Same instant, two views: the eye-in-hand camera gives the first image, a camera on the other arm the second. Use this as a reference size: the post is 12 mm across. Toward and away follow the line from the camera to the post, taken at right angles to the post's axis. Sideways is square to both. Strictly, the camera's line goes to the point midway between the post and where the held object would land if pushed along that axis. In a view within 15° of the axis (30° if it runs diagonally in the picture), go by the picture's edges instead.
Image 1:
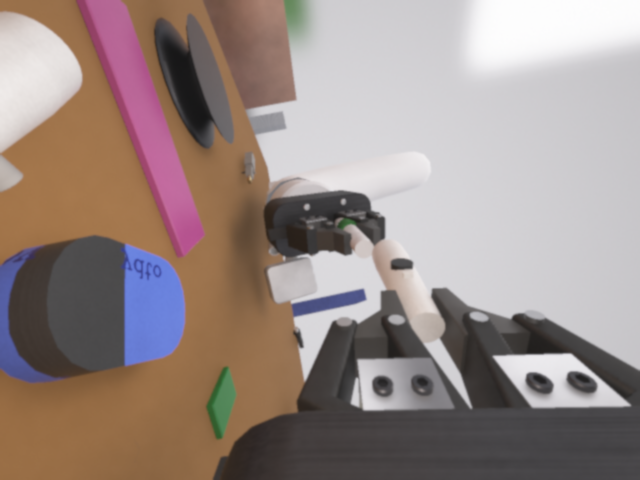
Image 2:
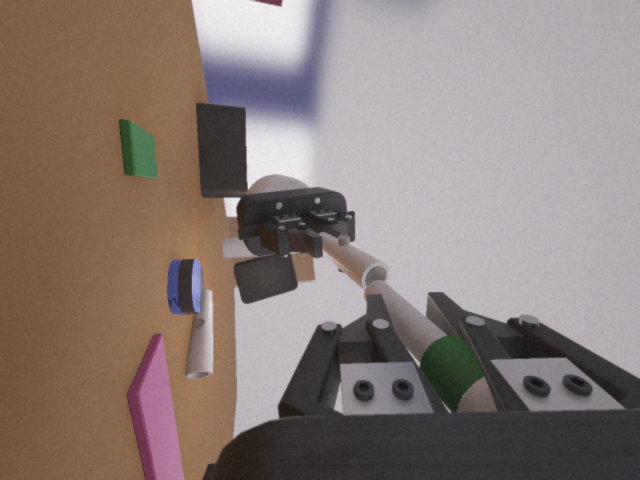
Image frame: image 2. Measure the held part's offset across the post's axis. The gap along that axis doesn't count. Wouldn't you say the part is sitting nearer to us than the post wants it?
No
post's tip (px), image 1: (364, 249)
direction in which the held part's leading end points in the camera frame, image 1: [0.04, -0.32, 0.95]
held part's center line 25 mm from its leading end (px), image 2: (350, 260)
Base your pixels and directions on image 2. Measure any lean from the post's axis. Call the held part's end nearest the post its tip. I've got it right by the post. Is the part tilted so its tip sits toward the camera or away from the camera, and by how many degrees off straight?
Tip away from the camera, 7°
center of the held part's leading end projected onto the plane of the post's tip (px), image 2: (394, 293)
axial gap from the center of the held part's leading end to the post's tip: 17.2 mm
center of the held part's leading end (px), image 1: (387, 253)
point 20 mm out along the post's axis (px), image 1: (373, 260)
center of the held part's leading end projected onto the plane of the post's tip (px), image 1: (377, 244)
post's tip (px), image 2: (376, 292)
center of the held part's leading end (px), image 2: (376, 277)
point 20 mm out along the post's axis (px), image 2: (358, 274)
